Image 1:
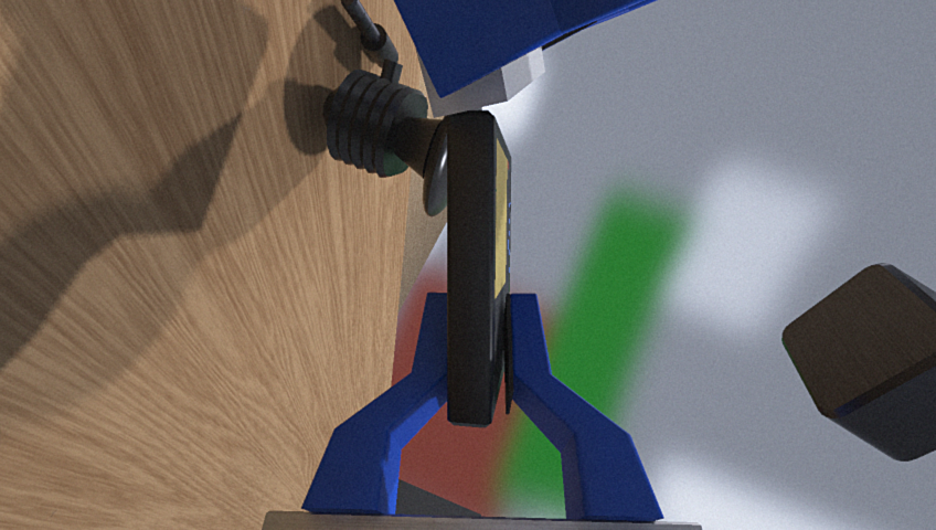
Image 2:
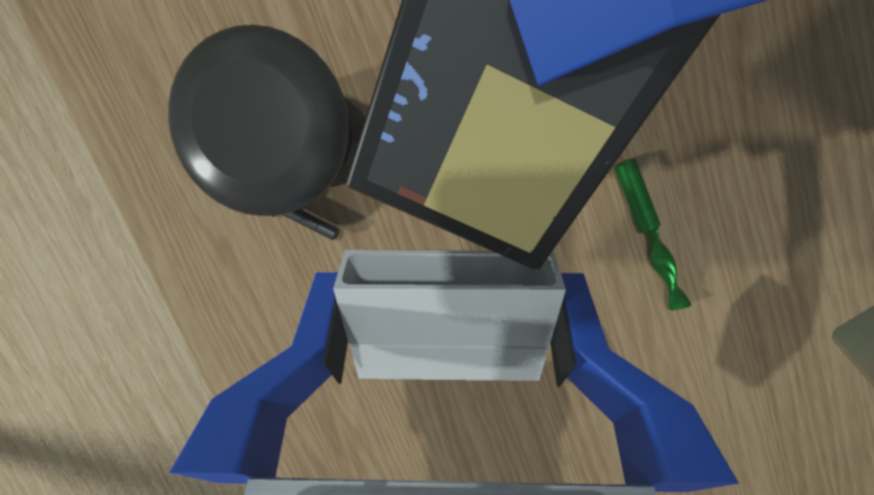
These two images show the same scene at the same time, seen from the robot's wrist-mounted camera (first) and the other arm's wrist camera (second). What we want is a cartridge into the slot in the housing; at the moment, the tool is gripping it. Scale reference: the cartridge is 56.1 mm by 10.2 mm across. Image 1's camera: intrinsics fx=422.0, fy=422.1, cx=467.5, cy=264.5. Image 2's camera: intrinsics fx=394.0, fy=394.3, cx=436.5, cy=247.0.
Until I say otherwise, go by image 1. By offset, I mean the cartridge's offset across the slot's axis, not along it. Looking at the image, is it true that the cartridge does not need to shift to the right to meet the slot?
No

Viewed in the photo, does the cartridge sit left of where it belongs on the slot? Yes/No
Yes

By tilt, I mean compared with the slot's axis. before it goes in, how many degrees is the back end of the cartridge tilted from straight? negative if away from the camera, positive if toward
+21°

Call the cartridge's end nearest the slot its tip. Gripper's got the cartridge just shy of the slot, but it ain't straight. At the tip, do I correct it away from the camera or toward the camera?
Toward

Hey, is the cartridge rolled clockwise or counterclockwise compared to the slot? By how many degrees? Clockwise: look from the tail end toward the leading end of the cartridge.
9° clockwise

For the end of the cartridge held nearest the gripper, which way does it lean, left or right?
left

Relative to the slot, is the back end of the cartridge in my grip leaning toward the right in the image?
No

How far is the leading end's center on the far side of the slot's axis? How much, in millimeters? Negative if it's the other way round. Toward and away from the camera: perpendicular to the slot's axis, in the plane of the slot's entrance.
2.5

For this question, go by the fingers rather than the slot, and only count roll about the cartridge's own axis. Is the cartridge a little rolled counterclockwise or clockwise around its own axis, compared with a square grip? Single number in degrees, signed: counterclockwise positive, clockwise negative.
8

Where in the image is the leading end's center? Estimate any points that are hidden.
(486, 136)

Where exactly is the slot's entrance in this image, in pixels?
(501, 89)

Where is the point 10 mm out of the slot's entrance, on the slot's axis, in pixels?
(508, 129)

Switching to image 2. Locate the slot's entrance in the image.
(448, 268)

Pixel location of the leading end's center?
(445, 223)

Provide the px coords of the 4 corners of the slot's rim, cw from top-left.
(348, 253), (549, 254), (558, 285), (340, 284)

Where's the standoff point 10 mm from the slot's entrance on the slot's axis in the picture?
(448, 241)

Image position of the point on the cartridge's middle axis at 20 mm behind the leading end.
(477, 158)

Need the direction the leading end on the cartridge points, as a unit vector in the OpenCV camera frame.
[-0.38, 0.76, 0.52]

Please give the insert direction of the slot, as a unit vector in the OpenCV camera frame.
[0.02, 0.75, 0.66]

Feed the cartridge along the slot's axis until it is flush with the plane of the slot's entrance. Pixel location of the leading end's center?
(445, 252)

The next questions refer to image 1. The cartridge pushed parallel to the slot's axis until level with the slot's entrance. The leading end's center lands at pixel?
(477, 95)

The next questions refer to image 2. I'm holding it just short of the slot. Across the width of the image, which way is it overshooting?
To the left.

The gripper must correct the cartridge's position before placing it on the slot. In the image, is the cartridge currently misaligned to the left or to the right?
To the left

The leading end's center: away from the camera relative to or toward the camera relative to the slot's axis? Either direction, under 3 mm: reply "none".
Away
